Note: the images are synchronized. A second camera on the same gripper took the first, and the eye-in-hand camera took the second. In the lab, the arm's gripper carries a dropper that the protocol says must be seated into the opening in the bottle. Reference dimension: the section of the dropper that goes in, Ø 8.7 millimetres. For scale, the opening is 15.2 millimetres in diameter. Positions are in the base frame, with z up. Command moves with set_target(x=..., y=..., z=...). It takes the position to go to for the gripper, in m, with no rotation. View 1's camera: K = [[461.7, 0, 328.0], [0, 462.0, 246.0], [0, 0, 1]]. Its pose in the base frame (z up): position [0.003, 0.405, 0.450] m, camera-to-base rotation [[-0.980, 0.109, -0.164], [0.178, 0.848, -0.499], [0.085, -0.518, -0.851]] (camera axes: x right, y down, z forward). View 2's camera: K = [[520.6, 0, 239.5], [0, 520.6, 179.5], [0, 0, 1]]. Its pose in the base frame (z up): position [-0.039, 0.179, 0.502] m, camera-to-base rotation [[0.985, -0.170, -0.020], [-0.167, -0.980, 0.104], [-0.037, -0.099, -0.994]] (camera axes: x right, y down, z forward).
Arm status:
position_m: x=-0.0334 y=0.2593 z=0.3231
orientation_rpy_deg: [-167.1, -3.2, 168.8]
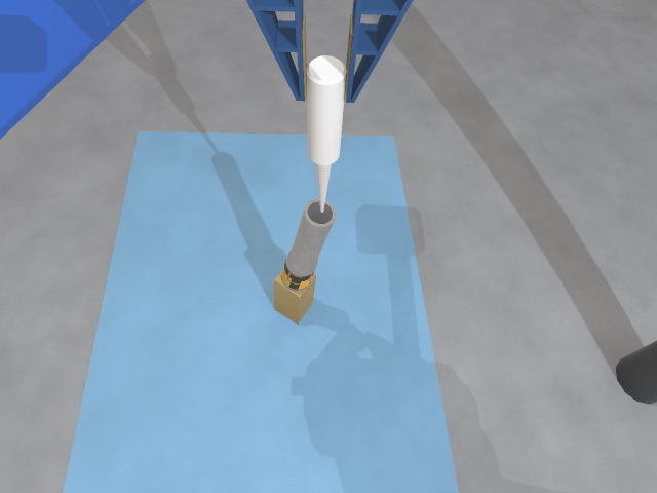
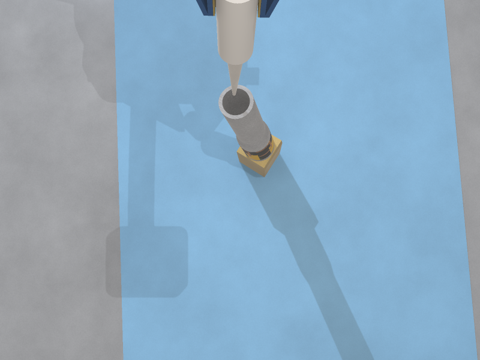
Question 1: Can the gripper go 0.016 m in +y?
set_target(x=-0.0334, y=0.2753, z=0.3231)
